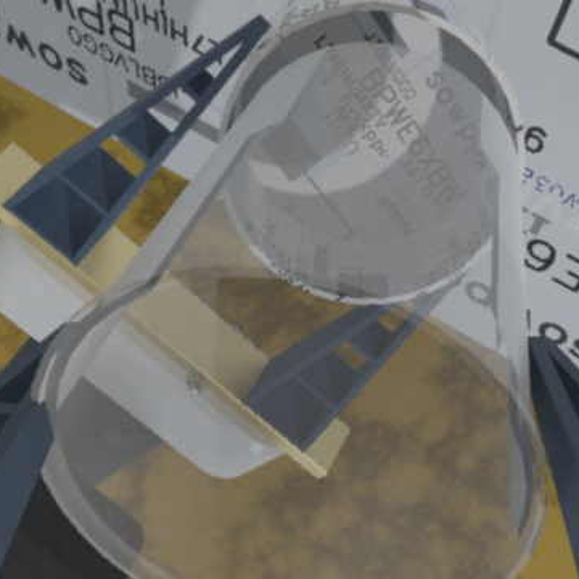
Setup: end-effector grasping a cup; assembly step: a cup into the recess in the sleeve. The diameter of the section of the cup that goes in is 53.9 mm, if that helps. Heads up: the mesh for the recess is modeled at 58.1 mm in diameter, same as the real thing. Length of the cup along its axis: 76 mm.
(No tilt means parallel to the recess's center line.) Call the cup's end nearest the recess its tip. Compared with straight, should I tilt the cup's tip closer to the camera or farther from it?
Farther from the camera.
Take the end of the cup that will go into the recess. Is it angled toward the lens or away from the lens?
Toward the lens
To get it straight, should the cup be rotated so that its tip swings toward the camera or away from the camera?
Away from the camera
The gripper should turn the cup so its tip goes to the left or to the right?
So the tip goes to the left.
